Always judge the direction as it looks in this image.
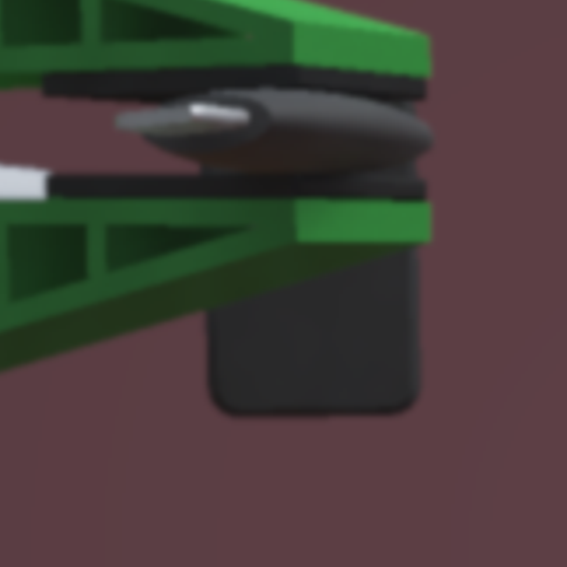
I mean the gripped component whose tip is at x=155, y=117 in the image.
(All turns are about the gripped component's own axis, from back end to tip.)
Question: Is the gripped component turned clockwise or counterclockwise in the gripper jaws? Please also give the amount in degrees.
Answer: counterclockwise, 6°
